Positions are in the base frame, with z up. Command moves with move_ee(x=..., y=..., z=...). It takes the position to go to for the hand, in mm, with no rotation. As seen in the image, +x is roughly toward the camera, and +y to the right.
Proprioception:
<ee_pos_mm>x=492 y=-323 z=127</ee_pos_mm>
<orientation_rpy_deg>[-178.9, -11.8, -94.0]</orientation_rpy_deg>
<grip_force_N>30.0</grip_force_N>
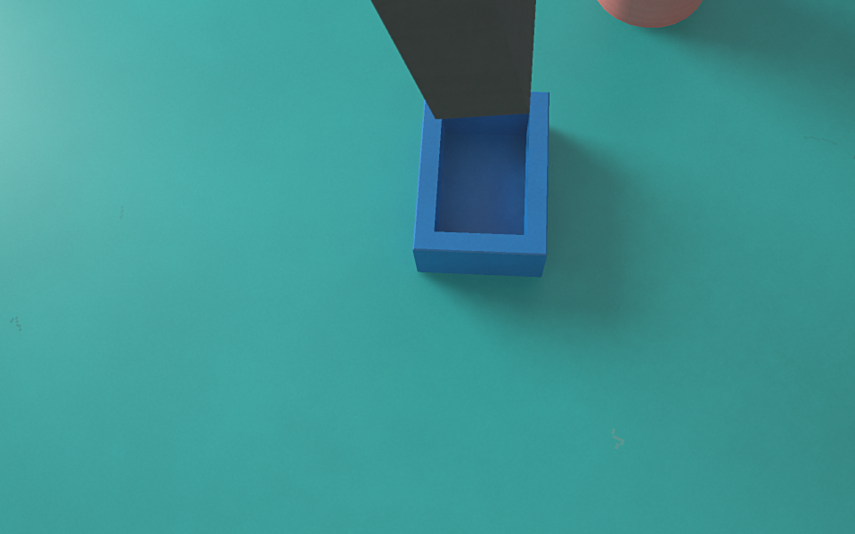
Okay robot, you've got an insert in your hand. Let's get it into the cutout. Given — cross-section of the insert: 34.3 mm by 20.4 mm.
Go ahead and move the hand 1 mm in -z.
move_ee(x=492, y=-323, z=126)
